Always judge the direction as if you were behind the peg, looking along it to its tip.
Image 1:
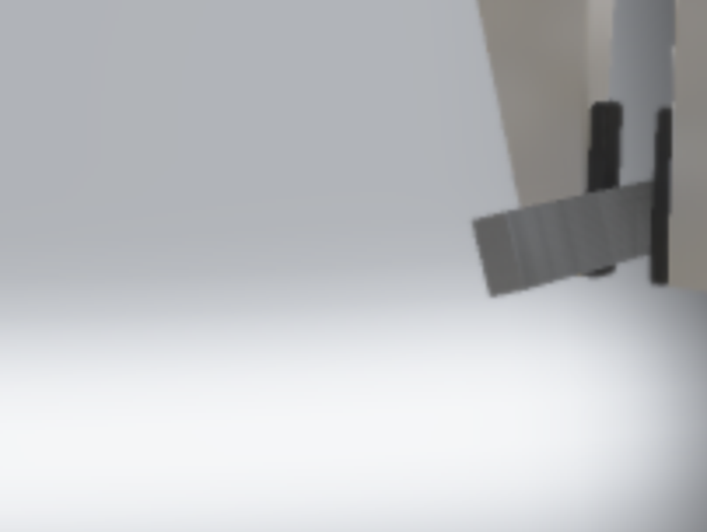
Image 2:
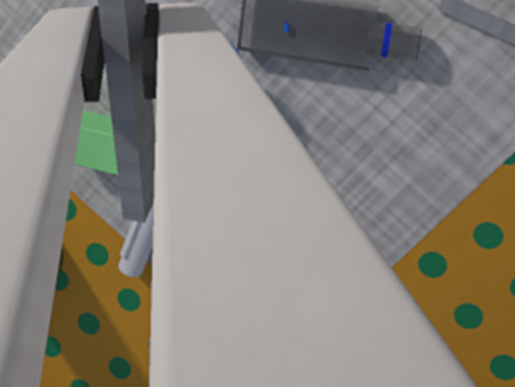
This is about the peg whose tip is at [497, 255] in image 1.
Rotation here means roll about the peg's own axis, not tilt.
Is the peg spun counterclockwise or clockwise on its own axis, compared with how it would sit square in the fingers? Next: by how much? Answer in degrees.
17.6° clockwise
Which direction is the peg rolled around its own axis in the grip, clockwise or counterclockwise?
Clockwise
